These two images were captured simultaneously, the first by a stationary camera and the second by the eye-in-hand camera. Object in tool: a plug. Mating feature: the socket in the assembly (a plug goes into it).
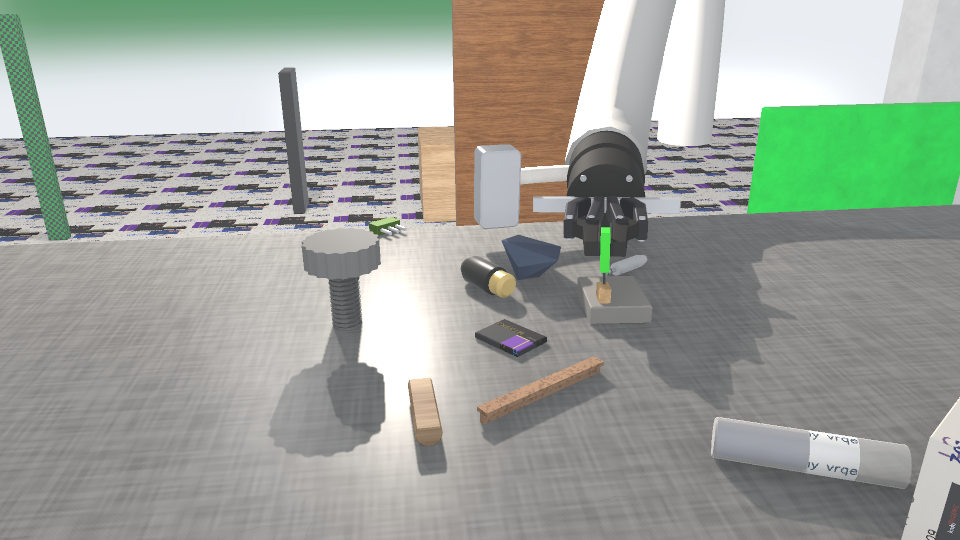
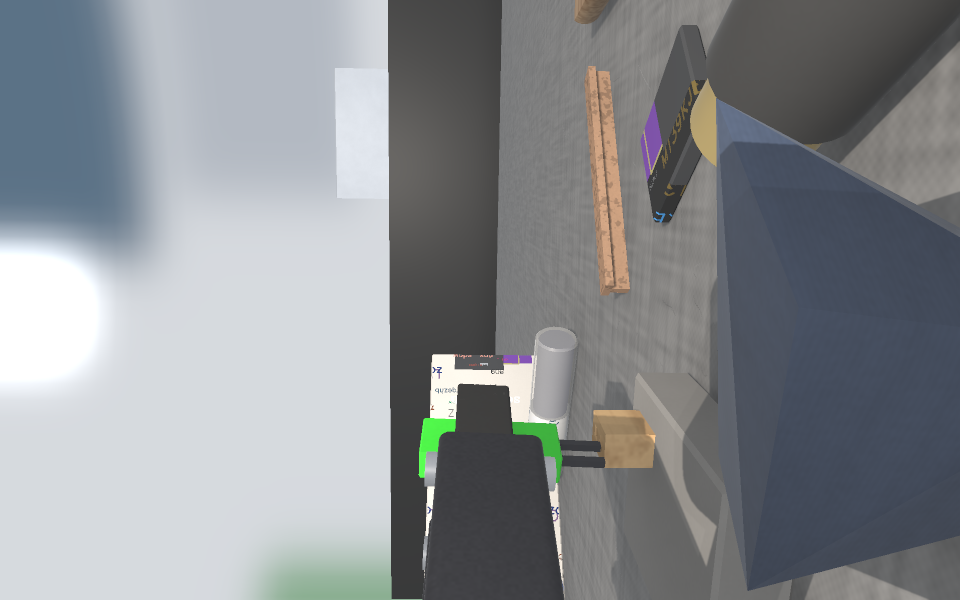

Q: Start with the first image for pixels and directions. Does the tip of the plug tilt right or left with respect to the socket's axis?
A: right
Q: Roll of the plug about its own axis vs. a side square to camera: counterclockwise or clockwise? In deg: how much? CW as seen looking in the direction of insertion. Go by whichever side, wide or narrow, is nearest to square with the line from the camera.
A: Can't tell exactly from this view: probably between 29.0 deg clockwise and 18.0 deg counterclockwise. A closer look or another angle would help.
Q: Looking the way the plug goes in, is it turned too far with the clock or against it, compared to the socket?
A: With it
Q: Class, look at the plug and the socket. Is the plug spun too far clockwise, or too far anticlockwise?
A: clockwise
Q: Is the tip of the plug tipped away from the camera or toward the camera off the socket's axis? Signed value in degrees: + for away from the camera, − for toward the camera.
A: 1.2
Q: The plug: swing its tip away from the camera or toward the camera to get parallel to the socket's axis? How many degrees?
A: toward, 1.2 deg
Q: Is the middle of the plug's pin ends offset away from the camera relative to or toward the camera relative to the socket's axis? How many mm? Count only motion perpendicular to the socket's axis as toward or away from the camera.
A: away, 5.4 mm
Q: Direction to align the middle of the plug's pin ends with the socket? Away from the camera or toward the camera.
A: toward
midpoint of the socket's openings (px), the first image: (603, 285)
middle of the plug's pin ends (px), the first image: (604, 282)
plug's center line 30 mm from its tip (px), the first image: (605, 239)
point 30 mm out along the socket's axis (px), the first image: (606, 242)
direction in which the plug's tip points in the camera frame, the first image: [0.04, 0.92, 0.39]
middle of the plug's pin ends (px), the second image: (602, 454)
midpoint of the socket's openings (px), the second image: (598, 437)
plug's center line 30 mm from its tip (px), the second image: (453, 448)
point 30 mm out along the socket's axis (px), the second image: (454, 436)
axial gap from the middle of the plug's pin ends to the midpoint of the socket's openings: 0.2 mm
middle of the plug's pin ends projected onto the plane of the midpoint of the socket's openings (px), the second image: (603, 454)
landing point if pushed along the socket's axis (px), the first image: (604, 282)
